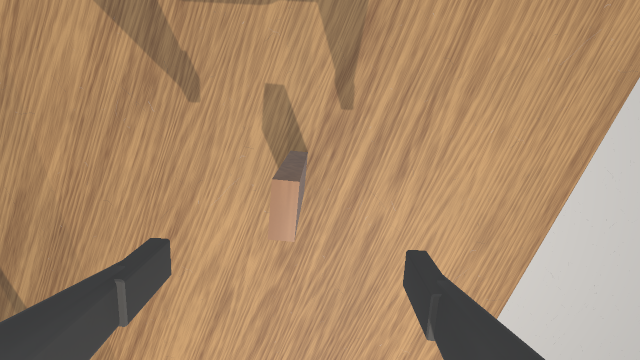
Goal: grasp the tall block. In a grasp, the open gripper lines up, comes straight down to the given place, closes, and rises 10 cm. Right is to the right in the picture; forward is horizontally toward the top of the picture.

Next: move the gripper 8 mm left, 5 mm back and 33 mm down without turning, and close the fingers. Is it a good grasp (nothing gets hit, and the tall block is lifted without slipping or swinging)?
No

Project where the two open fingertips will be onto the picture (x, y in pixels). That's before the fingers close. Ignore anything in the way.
(184, 237) and (370, 246)

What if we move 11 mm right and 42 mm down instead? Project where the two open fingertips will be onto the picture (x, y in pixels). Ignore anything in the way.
(228, 220) and (406, 229)

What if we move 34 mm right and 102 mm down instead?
(286, 191) and (420, 197)

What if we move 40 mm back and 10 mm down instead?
(189, 332) and (394, 341)

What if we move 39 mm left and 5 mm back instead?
(69, 269) and (300, 279)
